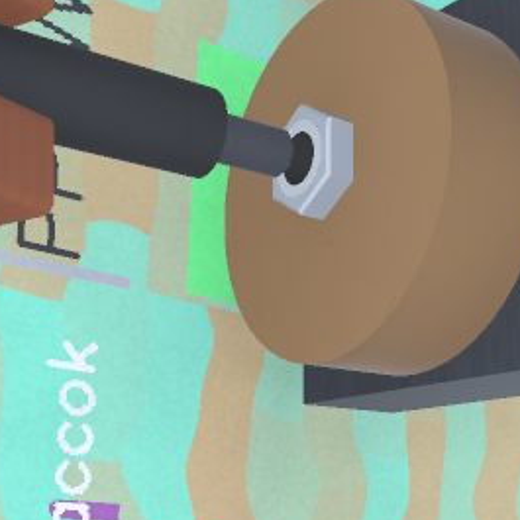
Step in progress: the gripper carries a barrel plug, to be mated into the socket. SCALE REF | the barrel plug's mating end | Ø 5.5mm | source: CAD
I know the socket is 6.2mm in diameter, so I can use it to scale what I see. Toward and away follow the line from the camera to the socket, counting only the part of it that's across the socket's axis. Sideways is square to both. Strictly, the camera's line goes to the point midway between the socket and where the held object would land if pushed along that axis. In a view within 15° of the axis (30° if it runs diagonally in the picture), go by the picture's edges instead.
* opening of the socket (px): (298, 158)
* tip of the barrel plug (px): (284, 154)
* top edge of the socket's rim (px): (304, 131)
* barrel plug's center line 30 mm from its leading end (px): (42, 90)
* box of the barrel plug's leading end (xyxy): [274, 138, 293, 171]
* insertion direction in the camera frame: [0.79, 0.02, 0.61]
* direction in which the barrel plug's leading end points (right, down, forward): [0.79, 0.01, 0.61]
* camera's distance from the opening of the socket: 13.2 cm
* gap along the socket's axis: 2.0 mm
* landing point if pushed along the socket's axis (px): (297, 158)

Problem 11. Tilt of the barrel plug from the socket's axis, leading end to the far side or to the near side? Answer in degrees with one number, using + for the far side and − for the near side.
0

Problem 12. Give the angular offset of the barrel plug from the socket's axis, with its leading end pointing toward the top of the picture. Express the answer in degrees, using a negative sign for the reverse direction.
0

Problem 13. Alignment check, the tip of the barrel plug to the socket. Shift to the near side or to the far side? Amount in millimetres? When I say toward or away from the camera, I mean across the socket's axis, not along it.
near side, 0.2 mm
